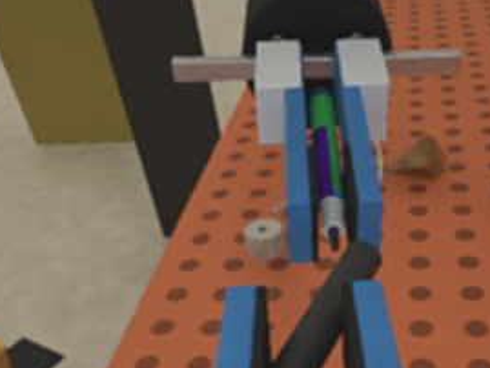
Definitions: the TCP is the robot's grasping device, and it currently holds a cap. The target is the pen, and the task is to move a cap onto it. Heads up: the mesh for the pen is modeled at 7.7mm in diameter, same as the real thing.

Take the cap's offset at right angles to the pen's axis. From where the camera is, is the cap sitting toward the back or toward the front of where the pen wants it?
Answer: front
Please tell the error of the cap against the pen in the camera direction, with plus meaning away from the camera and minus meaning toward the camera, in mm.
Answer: -7 mm
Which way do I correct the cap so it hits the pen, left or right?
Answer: left
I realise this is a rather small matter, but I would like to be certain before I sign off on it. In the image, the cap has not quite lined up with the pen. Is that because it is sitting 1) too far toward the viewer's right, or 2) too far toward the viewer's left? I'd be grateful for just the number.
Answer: 1
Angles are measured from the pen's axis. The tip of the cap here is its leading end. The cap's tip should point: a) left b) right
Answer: a
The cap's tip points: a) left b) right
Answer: b
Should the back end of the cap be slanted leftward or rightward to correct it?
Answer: It should be slanted rightward.
